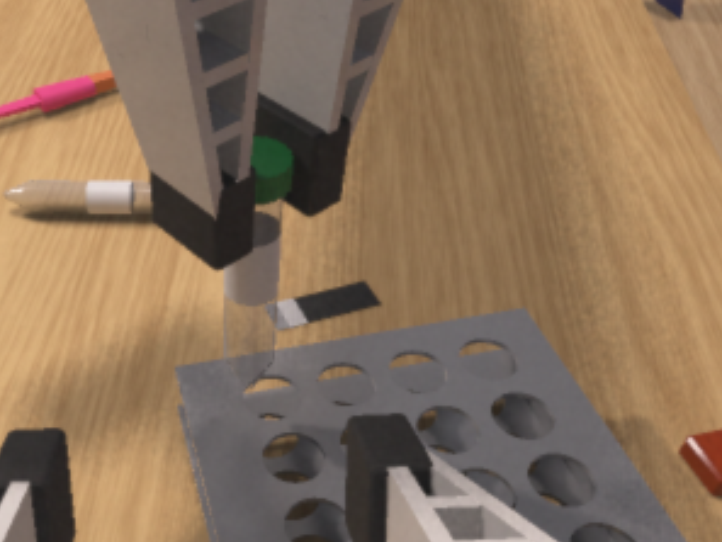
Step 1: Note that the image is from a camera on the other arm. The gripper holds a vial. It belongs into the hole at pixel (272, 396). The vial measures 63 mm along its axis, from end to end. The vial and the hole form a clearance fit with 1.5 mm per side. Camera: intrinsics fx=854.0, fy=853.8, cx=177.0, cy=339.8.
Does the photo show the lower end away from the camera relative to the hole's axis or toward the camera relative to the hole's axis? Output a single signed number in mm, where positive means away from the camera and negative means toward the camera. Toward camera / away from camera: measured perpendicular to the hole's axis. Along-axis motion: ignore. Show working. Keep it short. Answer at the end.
Lower end at [248, 384], hole at [272, 396]
Gap along the axis ≈ 9.4 mm
Pushed straight in, it lands at [248, 410]
Its miss has a component of 14.4 px toward the camera
Scale that way ≈ 3.14 px/mm
Offset = 14.4 / 3.14 = 4.6 mm
Answer: -4.6
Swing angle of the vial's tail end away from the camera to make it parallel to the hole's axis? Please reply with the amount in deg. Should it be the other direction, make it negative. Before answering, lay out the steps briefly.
Lower end at [248, 384]
50 mm back along its center line: [252, 214]
If it were straight, that would be at [252, 214]
The difference has a component of 0.0 px away from the camera
At about 3.18 px/mm, that's 0.0 / 3.18 = 0.0 mm
Its tail end leans asin(0.0 / 50) = 0° that way
Answer: 0
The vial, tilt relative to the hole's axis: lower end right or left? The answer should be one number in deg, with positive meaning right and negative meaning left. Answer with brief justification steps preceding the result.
Lower end at [248, 384]
50 mm back along its center line: [252, 214]
If it were straight, that would be at [252, 214]
The difference has a component of 0.0 px left
At about 5.19 px/mm, that's 0.0 / 5.19 = 0.0 mm
Its tail end leans asin(0.0 / 50) = 0° that way
Answer: 0
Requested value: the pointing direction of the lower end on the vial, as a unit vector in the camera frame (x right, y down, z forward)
[0.04, 0.70, 0.72]
